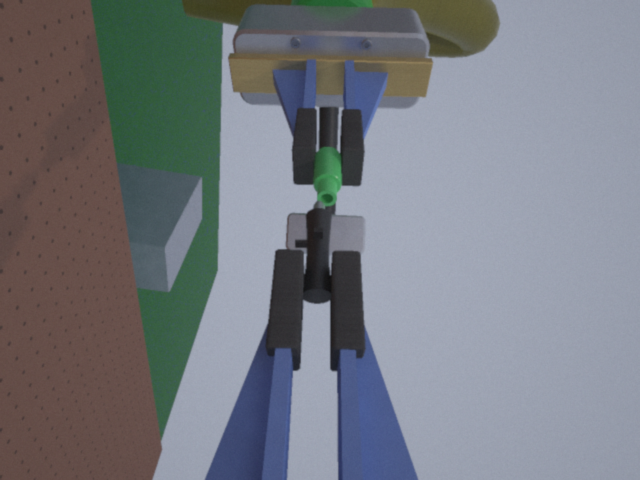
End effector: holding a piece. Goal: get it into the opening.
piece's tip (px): (319, 202)
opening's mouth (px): (326, 198)
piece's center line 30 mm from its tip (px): (317, 279)
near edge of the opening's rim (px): (327, 193)
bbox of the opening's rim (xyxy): [320, 193, 333, 203]
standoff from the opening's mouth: 3 mm
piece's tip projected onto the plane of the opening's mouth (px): (319, 197)
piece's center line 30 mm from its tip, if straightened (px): (315, 272)

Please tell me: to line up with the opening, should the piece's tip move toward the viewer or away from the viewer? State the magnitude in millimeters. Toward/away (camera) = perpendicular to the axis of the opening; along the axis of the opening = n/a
0 mm

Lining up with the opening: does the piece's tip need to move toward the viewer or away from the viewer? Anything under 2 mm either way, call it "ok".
ok

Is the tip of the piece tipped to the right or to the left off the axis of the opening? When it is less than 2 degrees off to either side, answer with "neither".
neither

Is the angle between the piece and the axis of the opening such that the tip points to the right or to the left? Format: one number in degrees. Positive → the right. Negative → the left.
-1

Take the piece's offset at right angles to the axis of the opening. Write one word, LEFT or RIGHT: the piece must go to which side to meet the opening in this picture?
RIGHT

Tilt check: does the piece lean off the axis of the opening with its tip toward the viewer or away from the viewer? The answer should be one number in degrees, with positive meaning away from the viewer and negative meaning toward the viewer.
-7
